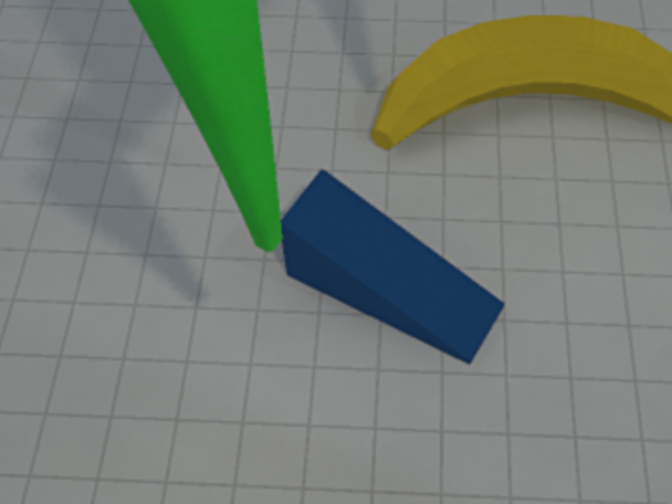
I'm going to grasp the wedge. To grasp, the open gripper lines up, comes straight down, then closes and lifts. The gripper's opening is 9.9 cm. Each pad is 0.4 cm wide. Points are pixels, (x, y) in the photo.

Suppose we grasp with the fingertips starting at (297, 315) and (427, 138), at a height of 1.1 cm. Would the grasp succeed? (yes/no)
yes
